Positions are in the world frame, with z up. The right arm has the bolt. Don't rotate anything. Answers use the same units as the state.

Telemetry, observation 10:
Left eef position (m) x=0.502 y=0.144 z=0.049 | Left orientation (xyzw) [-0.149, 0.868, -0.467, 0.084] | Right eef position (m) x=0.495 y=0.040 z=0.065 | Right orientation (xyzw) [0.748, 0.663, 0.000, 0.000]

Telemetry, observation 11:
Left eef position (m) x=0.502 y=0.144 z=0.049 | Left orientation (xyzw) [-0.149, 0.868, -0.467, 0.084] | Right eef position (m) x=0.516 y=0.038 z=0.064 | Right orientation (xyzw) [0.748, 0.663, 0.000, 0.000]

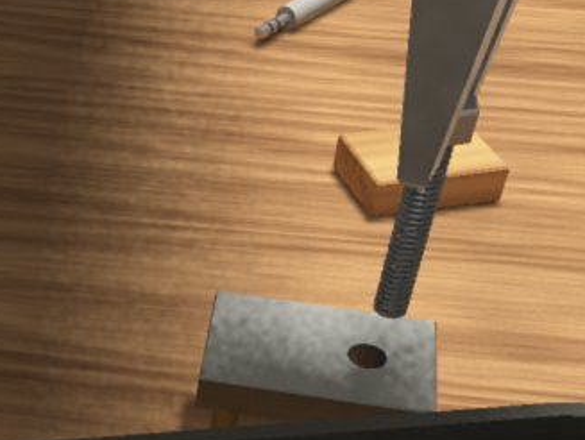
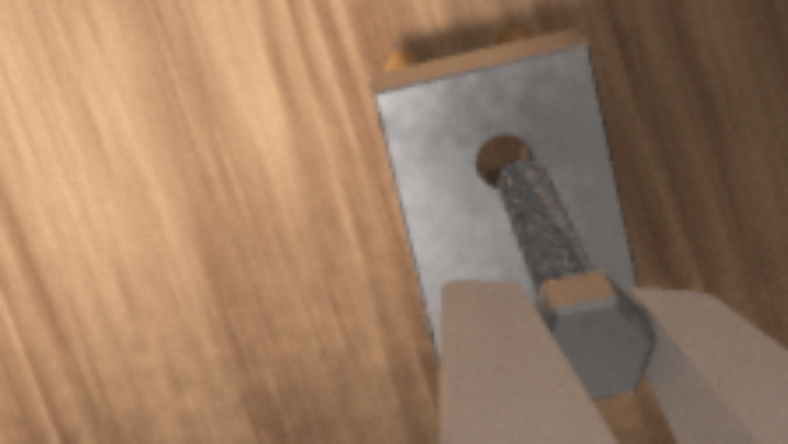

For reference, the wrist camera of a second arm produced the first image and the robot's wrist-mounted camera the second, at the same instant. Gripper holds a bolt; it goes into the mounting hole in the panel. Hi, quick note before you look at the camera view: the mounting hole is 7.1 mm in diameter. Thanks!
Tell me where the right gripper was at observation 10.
x=0.495 y=0.040 z=0.065
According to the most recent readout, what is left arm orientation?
[-0.149, 0.868, -0.467, 0.084]
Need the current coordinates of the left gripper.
x=0.502 y=0.144 z=0.049
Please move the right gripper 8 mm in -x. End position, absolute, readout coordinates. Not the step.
x=0.508 y=0.038 z=0.064
